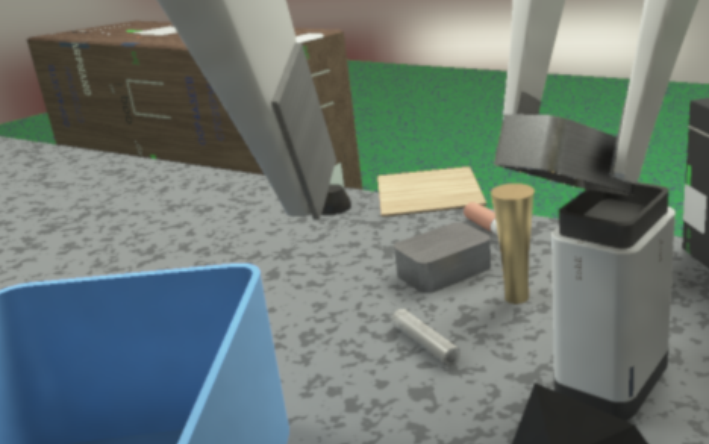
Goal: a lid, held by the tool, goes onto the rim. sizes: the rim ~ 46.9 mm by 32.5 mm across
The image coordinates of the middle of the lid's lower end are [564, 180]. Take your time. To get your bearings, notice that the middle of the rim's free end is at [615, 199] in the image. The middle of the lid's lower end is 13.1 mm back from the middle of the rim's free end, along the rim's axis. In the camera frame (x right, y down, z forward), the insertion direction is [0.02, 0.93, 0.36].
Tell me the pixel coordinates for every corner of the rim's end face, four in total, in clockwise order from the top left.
[553, 212], [604, 175], [672, 187], [629, 227]
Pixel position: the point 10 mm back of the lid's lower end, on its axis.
[569, 155]
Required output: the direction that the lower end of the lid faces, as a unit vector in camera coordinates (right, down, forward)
[-0.21, 0.98, -0.06]
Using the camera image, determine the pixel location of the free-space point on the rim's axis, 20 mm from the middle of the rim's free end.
[616, 153]
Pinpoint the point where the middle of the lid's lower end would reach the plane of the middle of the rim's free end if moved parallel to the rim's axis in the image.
[564, 210]
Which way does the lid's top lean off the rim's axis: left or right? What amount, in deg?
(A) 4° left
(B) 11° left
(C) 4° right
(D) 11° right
D
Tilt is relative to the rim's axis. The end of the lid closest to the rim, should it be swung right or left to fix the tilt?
It should be swung right.
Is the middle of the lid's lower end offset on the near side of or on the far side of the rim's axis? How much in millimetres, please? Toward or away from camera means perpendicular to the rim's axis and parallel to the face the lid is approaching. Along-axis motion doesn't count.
12.3 mm to the near side
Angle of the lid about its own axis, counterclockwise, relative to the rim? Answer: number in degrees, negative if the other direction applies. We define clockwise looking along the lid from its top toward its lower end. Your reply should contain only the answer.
-21
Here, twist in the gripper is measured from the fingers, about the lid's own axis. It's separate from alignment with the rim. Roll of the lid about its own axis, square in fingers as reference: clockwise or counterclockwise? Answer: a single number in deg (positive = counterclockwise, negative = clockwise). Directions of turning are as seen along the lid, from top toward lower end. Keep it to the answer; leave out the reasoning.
-21
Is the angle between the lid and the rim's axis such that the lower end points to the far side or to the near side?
Near side
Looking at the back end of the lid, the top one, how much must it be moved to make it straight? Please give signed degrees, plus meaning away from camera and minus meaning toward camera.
-25°
